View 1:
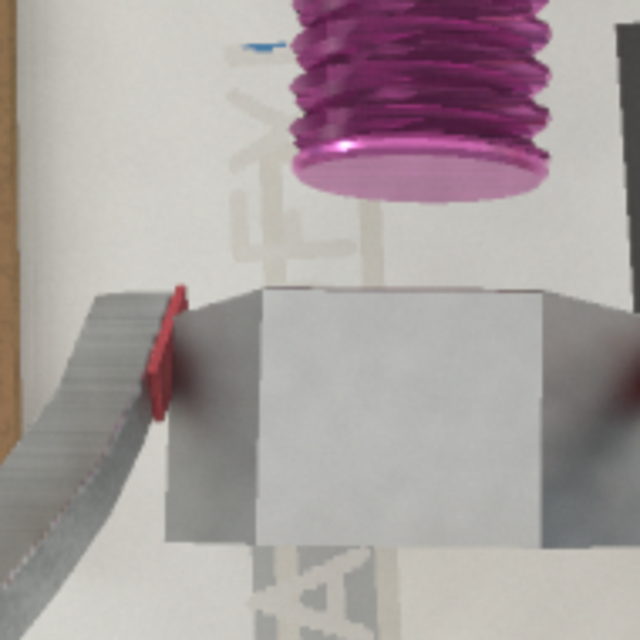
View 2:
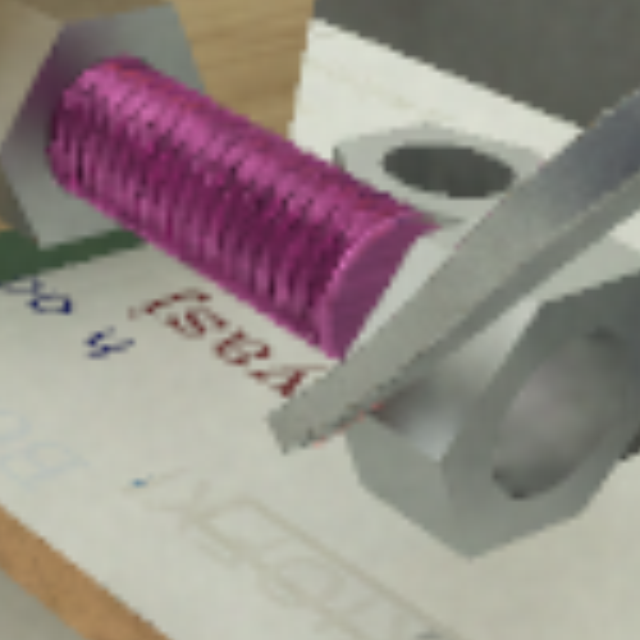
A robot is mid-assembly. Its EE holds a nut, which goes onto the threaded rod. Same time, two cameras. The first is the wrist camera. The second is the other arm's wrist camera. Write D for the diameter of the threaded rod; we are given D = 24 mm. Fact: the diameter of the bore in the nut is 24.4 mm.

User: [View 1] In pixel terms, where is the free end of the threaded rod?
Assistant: [419, 180]
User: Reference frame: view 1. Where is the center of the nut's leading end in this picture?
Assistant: [417, 316]
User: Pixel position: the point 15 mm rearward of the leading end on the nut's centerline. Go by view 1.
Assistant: [414, 483]
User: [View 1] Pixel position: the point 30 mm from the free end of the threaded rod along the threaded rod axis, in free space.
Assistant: [413, 518]
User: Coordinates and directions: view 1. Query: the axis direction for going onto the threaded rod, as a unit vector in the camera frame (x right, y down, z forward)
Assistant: [0.01, -0.99, 0.12]
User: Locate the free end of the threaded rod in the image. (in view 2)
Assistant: [388, 294]
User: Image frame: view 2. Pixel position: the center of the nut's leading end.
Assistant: [446, 347]
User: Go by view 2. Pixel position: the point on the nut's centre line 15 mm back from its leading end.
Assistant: [530, 397]
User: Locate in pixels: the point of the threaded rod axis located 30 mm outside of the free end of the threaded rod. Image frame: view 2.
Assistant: [554, 391]
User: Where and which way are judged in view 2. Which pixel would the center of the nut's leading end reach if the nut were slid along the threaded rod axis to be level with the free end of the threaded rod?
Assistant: [384, 309]
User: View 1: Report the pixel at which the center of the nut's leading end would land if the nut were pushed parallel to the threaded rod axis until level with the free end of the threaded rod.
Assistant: [420, 186]
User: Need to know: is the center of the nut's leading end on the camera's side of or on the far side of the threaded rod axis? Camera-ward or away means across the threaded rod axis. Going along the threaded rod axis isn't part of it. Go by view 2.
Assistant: Far side
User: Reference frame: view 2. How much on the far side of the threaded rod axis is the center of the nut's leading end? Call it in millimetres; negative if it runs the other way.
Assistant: 1.2
